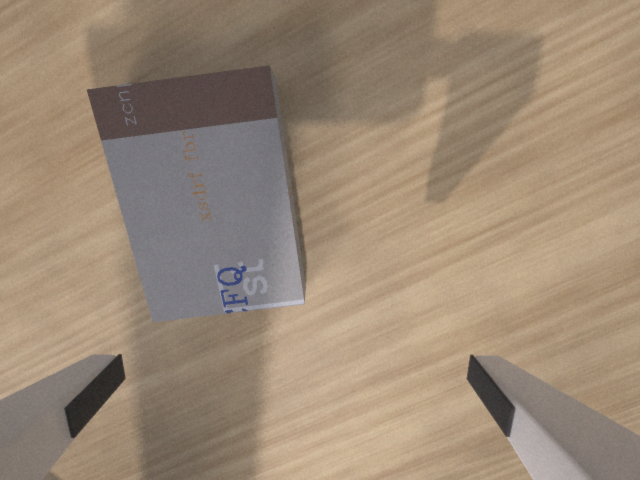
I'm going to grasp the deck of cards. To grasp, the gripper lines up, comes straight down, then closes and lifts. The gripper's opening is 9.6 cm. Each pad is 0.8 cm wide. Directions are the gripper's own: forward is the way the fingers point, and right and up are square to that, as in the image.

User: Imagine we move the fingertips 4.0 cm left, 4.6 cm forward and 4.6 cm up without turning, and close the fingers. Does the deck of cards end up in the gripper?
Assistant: Yes.

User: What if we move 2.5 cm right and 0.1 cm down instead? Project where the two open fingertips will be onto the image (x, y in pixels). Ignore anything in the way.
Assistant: [215, 368] and [555, 368]
